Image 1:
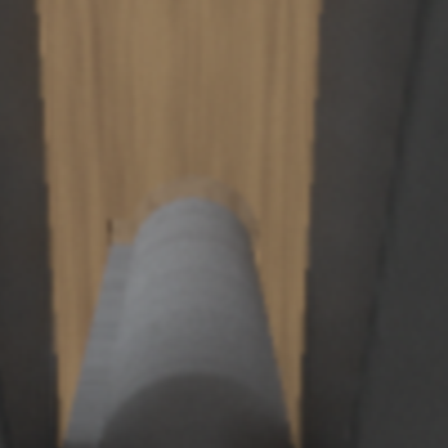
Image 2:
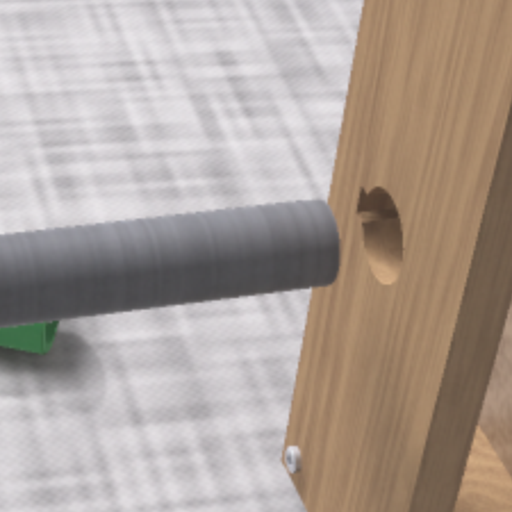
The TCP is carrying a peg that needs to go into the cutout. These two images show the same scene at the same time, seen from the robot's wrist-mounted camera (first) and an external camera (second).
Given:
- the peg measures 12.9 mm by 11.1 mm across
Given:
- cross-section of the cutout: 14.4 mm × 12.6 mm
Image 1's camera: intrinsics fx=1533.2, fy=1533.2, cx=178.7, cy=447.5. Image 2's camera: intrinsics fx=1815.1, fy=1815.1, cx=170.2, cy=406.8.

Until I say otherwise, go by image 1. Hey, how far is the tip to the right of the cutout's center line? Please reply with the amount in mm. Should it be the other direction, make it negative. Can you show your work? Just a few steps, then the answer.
Tip at (193, 259), cutout at (193, 242)
Gap along the axis ≈ 8.1 mm
Pushed straight in, it lands at (192, 242)
Its miss has a component of 1.4 px to the left
Scale that way ≈ 10.5 px/mm
Offset = 1.4 / 10.5 = 0.1 mm
So: -0.1
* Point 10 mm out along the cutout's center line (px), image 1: (194, 263)
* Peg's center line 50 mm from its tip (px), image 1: (195, 428)
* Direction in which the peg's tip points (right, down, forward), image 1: [0.01, -0.32, 0.95]
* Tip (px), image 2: (323, 242)
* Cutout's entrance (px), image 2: (382, 235)
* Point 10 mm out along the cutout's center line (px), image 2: (309, 244)
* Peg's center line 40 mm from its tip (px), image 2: (16, 279)
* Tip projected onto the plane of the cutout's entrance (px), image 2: (381, 235)
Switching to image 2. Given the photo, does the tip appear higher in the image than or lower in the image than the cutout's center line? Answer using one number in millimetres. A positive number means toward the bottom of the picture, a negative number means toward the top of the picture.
-0.1
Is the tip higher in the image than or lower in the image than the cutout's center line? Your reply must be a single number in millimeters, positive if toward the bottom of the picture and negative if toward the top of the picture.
-0.1
